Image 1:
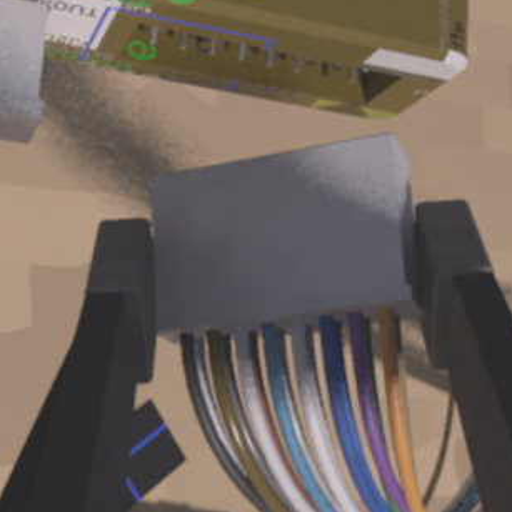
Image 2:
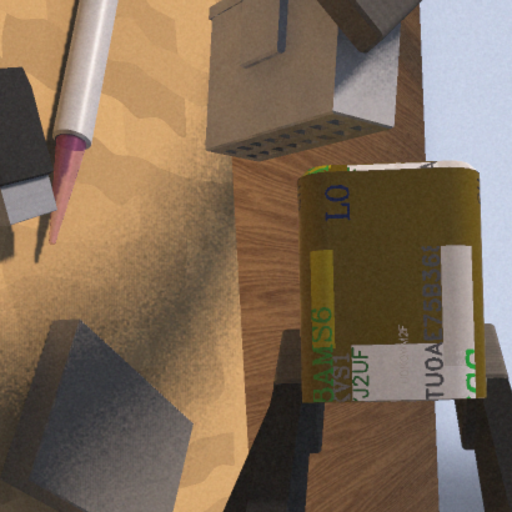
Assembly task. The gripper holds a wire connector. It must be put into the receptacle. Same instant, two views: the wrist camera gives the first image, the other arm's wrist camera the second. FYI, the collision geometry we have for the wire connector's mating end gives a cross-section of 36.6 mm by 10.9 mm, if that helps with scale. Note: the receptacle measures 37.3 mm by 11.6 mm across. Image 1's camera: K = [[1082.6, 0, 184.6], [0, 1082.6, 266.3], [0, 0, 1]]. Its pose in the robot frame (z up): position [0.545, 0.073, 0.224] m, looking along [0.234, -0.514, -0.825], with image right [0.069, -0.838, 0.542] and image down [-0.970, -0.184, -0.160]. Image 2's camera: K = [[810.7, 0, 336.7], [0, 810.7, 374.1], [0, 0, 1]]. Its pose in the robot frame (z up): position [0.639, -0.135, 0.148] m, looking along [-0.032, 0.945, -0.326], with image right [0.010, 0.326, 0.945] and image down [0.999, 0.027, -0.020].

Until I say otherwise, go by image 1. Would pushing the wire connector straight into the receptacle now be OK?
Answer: Not yet. Tilt the wire connector's rear end 6° left and 3° away from the camera, pivoting on its leading end. Twist it 40° clockwise, as seen from its rear end. Move the wire connector 3 mm left and 16 mm toward the camera. Then slide it straight in.
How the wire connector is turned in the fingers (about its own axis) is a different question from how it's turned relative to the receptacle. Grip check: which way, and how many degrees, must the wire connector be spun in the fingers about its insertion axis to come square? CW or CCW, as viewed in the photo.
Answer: CW 18°
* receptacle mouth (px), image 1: [259, 66]
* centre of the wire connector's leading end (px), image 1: [278, 166]
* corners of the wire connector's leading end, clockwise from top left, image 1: [151, 175], [391, 131], [408, 157], [179, 197]
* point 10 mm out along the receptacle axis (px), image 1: [255, 136]
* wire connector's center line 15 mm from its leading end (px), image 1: [283, 263]
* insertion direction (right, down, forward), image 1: [0.08, -0.97, 0.22]
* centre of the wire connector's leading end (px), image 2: [291, 141]
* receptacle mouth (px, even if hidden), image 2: [381, 206]
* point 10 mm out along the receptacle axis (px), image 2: [379, 147]
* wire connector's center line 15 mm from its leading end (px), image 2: [296, 43]
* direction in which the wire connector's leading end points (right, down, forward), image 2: [-0.06, 1.00, 0.05]
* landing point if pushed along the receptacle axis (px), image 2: [292, 196]
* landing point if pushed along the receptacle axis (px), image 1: [281, 111]
